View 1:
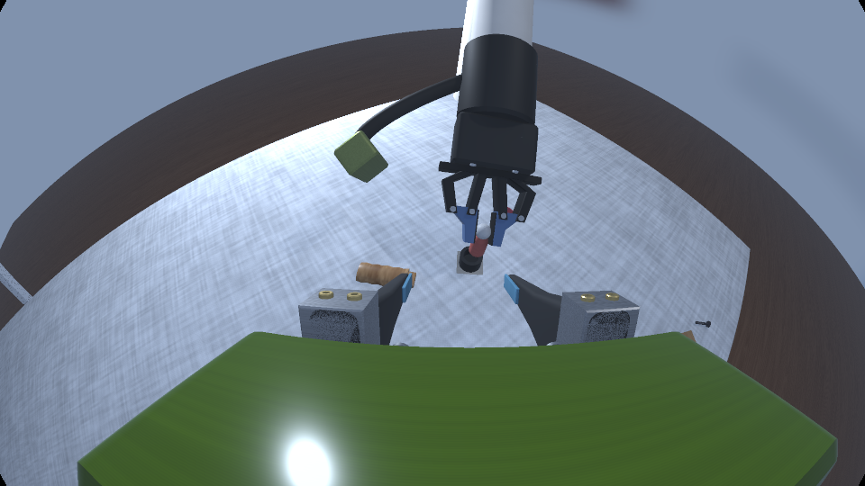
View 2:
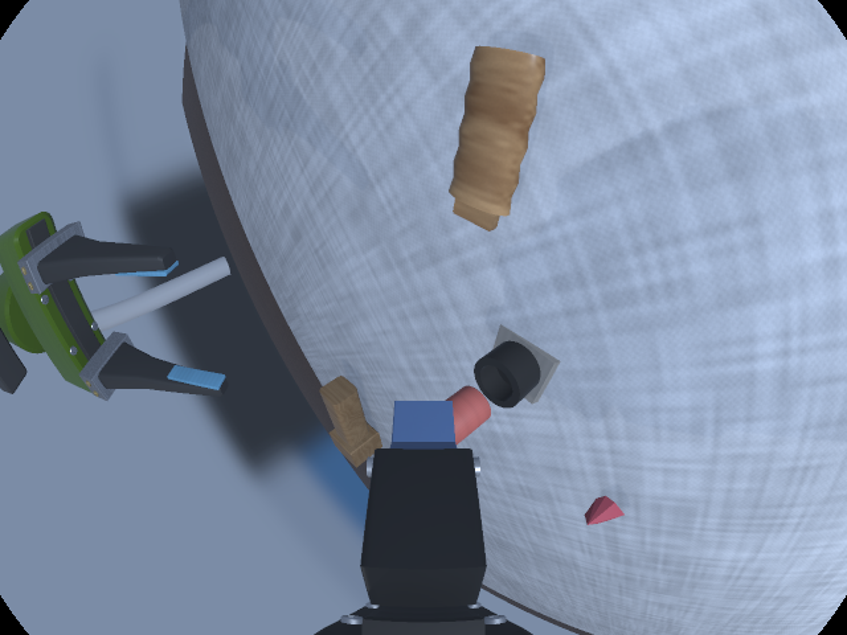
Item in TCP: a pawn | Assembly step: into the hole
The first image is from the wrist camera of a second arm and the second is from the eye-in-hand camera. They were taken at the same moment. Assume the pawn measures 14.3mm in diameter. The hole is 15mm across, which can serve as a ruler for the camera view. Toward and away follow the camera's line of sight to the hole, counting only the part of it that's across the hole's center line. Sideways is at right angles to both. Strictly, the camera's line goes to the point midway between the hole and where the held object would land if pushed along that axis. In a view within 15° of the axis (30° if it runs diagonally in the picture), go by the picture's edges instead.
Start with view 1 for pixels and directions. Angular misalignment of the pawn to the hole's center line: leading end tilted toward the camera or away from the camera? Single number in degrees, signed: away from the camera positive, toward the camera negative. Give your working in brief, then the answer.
Leading end at (476, 250)
30 mm back along its center line: (483, 230)
If it were straight, that would be at (481, 230)
The difference has a component of 0.1 px toward the camera
At about 0.97 px/mm, that's 0.1 / 0.97 = 0.1 mm
Its rear end leans asin(0.1 / 30) = 0° that way
Answer: 0
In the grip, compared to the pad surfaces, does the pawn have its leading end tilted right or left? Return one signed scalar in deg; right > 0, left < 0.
2
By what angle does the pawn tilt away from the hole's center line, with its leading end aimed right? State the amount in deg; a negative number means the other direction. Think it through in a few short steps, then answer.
Leading end at (476, 250)
30 mm back along its center line: (483, 230)
If it were straight, that would be at (481, 230)
The difference has a component of 2.0 px right
At about 1.23 px/mm, that's 2.0 / 1.23 = 1.6 mm
Its rear end leans asin(1.6 / 30) = 3° that way, so its leading end points left
Answer: -3
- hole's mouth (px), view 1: (471, 255)
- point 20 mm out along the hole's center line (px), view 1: (474, 242)
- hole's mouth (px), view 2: (495, 383)
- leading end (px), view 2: (476, 402)
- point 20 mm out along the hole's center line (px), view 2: (456, 415)
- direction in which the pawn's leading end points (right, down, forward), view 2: [0.77, -0.42, 0.48]
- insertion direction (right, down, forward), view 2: [0.76, -0.39, 0.52]
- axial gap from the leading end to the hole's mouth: 8.8 mm
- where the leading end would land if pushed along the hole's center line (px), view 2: (493, 388)
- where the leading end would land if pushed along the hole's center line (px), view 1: (475, 255)
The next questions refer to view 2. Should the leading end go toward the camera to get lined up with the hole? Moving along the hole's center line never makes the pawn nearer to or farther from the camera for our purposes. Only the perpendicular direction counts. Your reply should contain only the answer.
yes
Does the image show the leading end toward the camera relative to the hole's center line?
no
